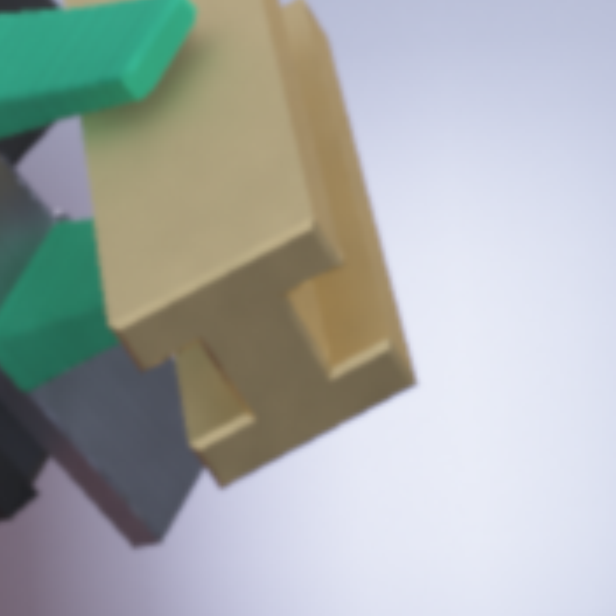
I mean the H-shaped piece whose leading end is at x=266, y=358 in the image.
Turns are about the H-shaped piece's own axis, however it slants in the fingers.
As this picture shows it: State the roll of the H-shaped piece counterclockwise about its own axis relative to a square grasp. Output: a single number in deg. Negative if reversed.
-6.4
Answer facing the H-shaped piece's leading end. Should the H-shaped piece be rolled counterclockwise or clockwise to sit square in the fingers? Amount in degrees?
6.4° counterclockwise
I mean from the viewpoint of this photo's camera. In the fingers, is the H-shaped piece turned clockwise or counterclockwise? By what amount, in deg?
6.4° clockwise
